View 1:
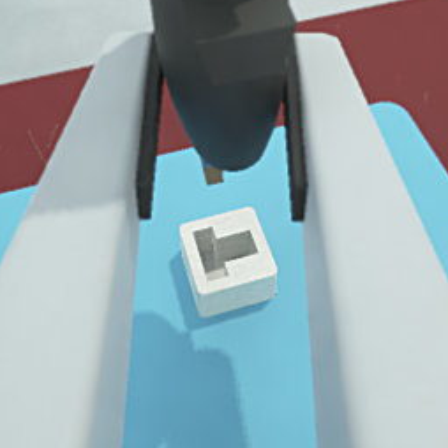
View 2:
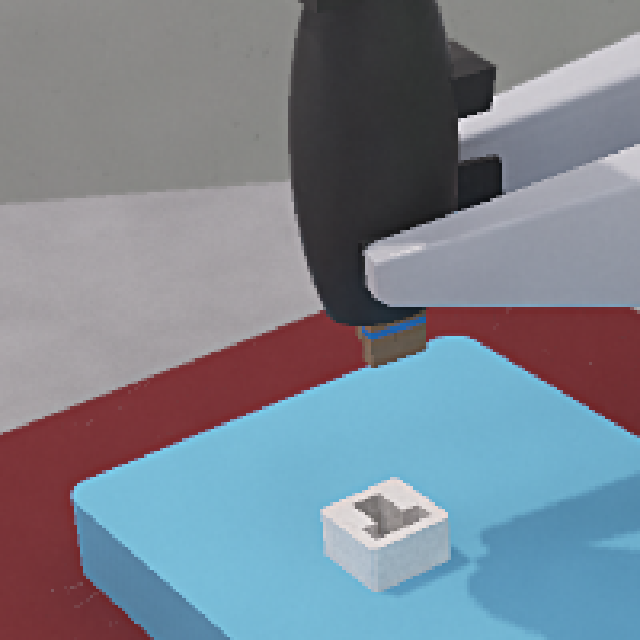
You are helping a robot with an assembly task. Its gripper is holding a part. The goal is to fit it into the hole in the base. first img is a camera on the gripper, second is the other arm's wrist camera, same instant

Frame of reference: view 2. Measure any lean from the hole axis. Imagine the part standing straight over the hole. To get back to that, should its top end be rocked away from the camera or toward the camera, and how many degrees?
Away from the camera, 2 degrees.
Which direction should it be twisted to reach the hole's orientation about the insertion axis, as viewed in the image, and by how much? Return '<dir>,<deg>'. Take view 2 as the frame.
counterclockwise,5
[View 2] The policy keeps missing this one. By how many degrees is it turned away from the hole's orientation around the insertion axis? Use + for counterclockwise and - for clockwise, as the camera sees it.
-5°
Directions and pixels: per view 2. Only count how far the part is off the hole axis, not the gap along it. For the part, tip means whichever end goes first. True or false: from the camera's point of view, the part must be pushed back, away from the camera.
False
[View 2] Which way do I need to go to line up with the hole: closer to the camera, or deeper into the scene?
Closer to the camera.
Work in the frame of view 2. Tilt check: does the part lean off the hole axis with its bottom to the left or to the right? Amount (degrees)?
1 degree left
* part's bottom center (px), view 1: [229, 157]
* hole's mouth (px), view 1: [227, 248]
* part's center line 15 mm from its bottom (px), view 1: [223, 65]
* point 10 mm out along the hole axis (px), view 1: [226, 202]
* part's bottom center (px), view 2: [383, 347]
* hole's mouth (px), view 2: [384, 513]
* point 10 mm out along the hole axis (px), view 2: [378, 435]
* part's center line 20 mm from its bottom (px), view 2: [376, 179]
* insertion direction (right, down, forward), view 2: [0.06, 0.89, 0.46]
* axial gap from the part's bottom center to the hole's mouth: 20 mm
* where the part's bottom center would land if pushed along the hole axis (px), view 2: [395, 508]
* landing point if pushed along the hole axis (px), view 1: [229, 258]
